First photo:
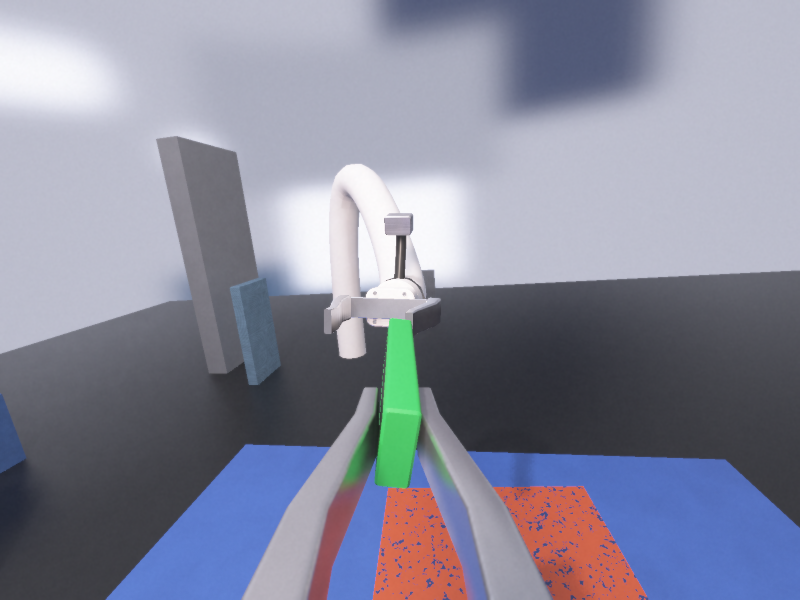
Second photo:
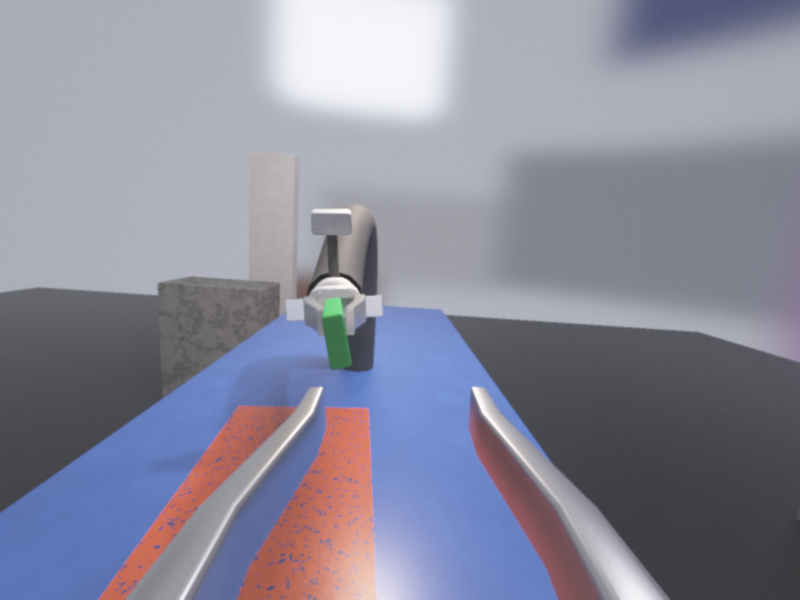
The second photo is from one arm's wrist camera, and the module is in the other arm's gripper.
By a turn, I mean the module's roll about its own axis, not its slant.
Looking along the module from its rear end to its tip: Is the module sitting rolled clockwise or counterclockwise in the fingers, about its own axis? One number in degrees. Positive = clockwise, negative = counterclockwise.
7
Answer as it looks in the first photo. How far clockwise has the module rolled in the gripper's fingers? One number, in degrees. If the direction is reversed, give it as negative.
7
